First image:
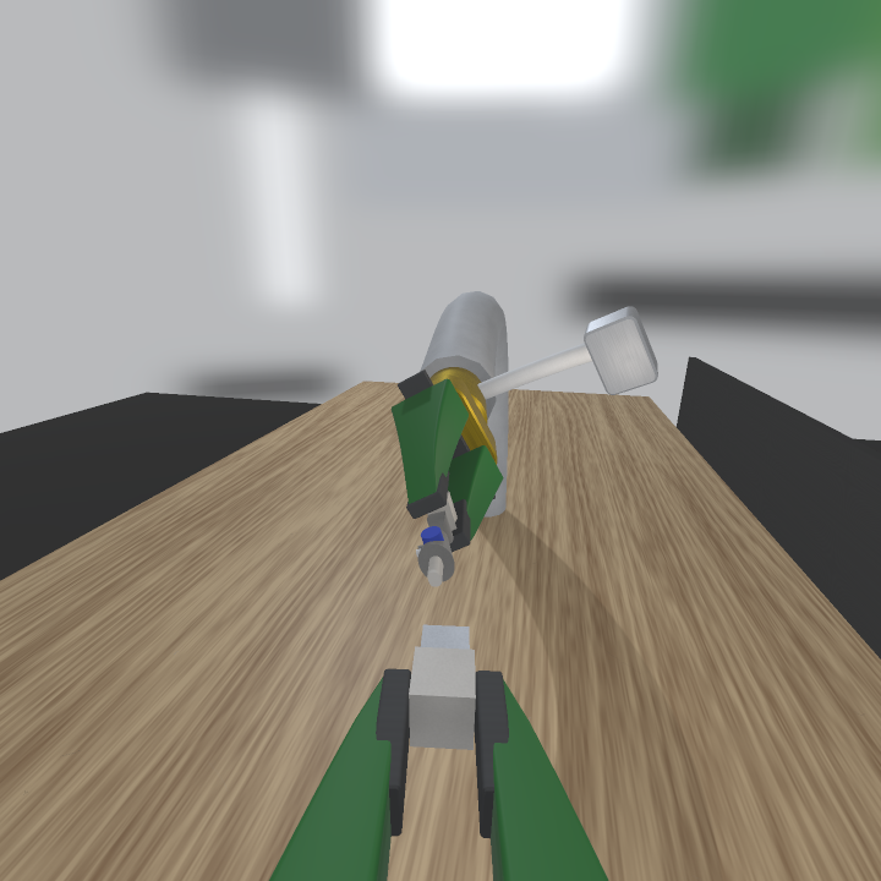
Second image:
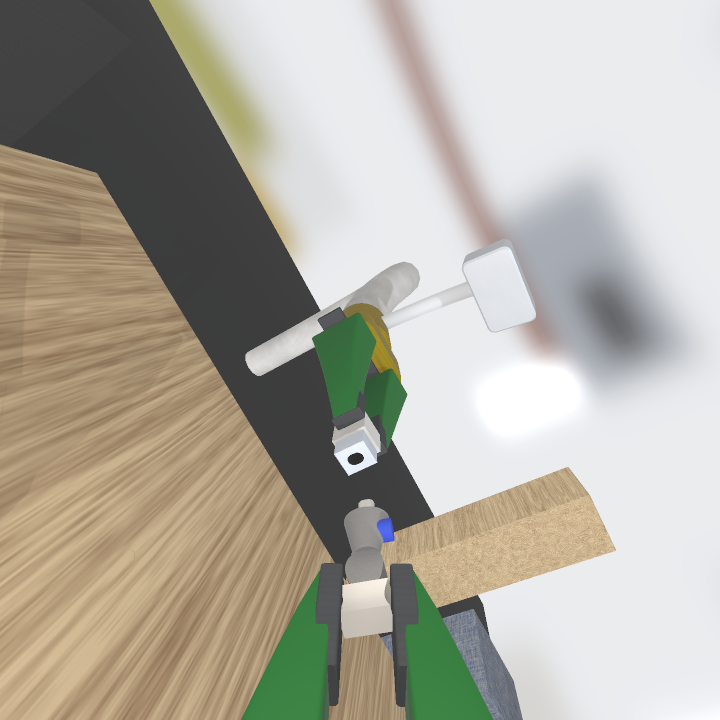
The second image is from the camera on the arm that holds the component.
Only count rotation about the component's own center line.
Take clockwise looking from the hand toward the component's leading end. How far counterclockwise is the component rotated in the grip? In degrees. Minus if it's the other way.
13
